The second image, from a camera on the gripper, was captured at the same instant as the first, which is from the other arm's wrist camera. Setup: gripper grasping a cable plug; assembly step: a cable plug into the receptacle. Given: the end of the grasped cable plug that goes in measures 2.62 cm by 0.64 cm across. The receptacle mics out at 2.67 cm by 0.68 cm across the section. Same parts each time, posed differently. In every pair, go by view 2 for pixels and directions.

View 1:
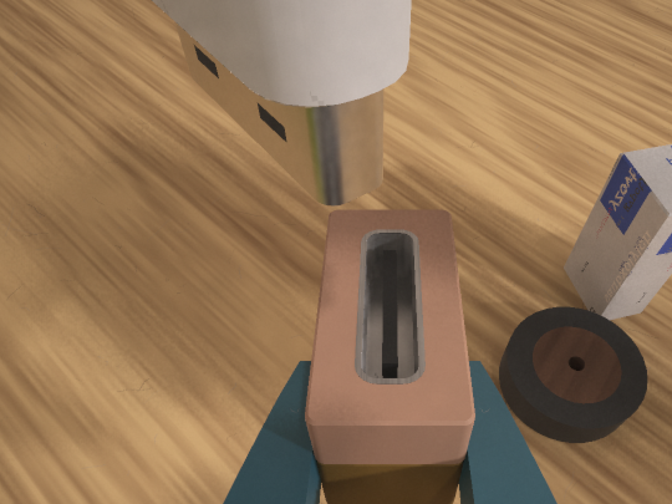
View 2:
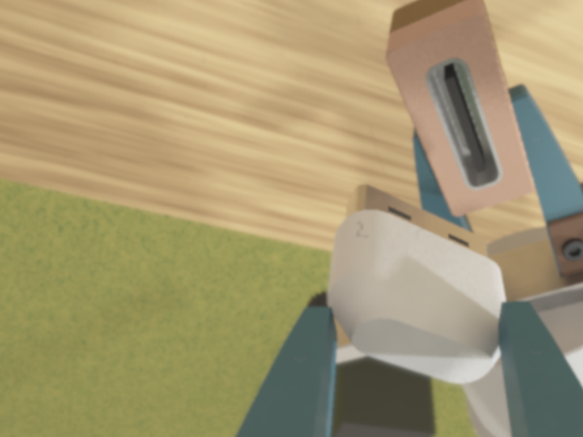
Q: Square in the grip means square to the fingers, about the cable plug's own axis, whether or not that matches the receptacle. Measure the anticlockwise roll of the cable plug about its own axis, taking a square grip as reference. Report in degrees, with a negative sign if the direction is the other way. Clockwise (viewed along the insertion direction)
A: -32
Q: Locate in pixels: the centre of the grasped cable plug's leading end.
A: (419, 224)
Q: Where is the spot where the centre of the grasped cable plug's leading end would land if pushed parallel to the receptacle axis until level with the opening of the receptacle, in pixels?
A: (421, 154)

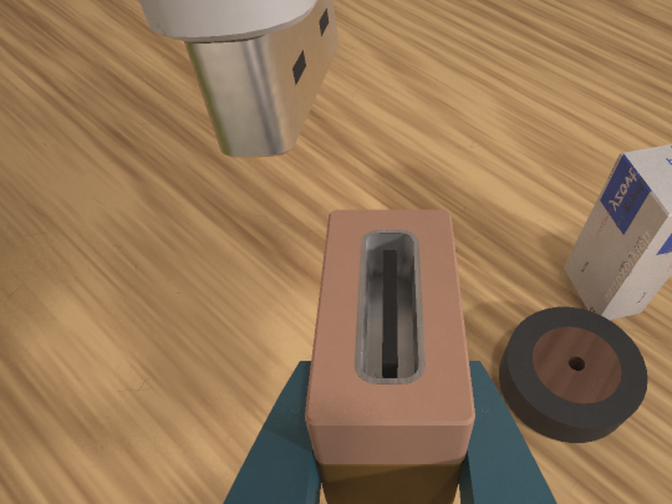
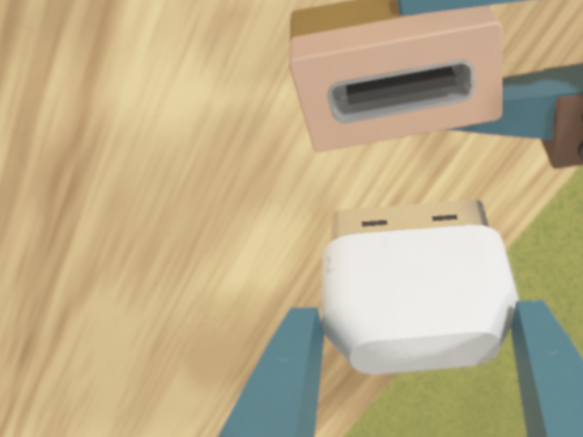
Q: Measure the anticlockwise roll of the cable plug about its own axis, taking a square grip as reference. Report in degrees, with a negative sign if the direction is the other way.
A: 0
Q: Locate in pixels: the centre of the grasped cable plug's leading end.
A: (407, 217)
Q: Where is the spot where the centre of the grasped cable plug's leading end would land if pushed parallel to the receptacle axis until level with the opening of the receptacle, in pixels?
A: (392, 142)

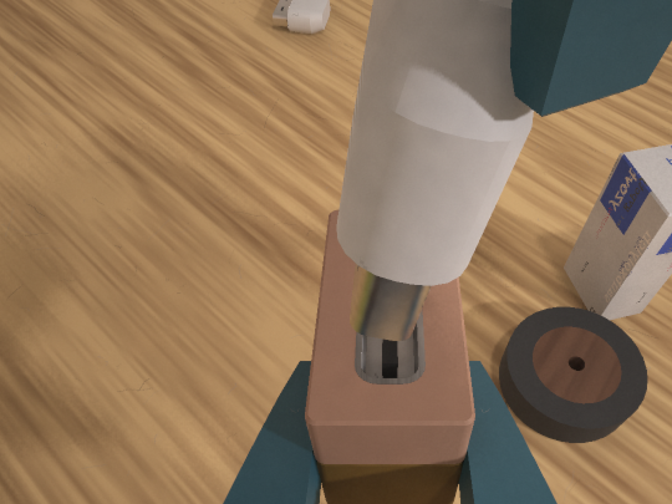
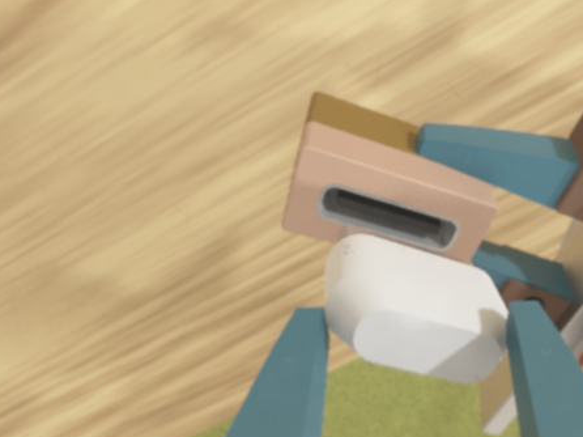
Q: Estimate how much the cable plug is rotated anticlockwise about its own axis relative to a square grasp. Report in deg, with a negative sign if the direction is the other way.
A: -23
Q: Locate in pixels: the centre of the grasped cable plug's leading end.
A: (405, 258)
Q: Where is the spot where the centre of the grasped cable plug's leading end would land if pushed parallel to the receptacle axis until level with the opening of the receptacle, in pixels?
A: (403, 225)

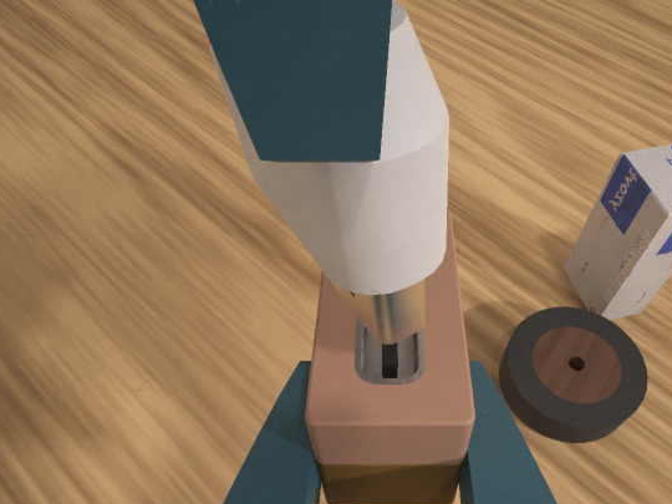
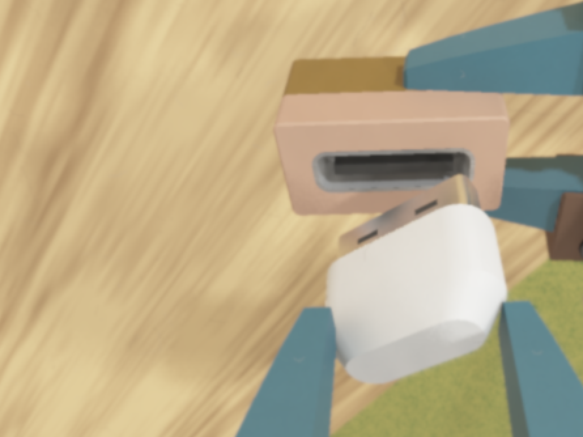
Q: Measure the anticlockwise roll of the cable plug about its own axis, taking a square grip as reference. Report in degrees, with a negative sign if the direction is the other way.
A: 31
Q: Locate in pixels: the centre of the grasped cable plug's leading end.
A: (405, 217)
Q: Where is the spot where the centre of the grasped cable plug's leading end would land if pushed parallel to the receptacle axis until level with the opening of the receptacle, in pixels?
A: (405, 193)

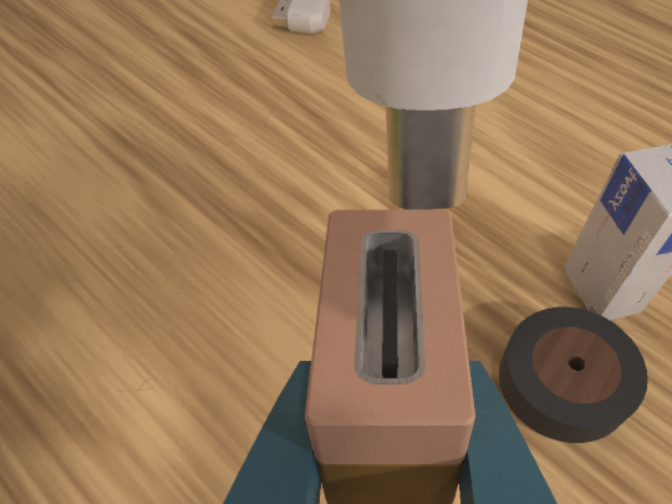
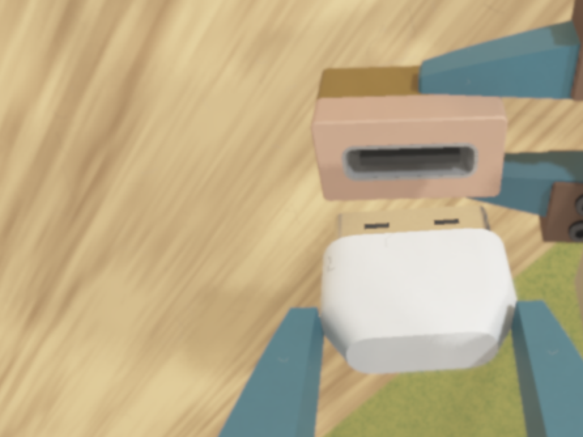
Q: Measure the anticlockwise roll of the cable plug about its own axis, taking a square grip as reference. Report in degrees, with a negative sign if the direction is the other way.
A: 0
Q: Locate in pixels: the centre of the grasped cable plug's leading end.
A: (410, 222)
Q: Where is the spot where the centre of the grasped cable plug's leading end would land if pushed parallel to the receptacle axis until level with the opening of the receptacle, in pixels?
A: (409, 149)

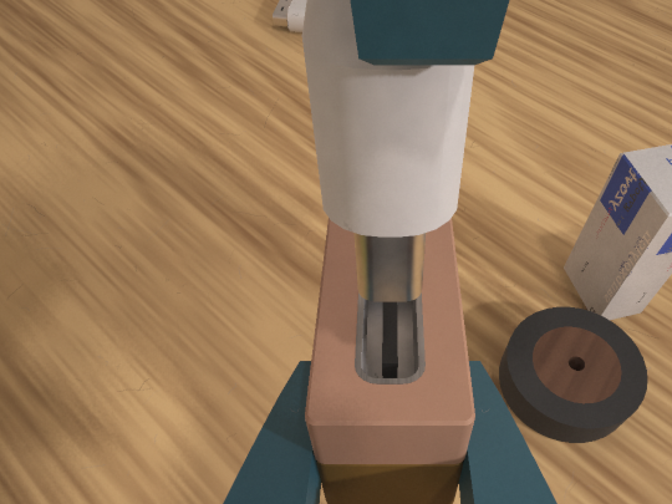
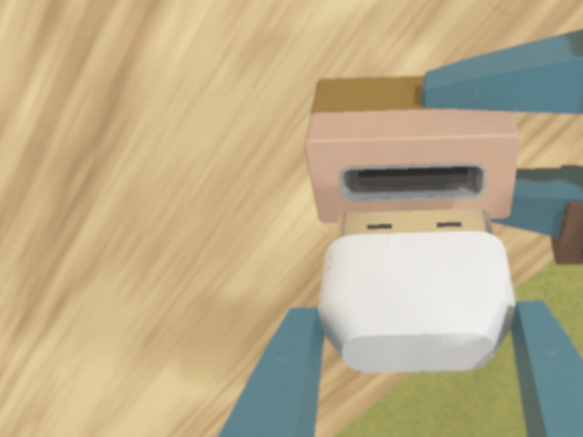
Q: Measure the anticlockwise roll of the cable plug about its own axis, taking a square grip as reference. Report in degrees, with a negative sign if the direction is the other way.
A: 0
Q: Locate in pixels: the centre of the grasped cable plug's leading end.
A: (414, 224)
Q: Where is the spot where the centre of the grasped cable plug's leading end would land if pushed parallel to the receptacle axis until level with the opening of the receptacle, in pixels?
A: (413, 182)
